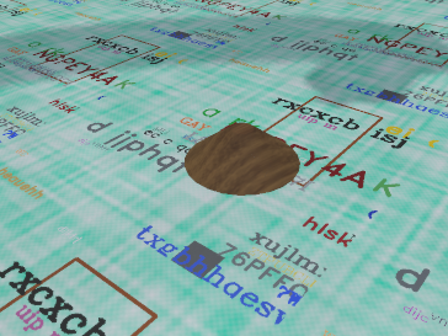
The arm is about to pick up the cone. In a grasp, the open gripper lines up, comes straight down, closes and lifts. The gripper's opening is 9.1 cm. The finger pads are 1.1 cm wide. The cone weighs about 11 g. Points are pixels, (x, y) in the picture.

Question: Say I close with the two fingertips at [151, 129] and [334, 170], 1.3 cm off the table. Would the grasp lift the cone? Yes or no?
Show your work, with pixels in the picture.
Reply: Way in: clear.
The fingers overlap it by 0.5 cm from their tips.
They meet a corner or a slope.
That's too steep for friction to hold.
Answer: No
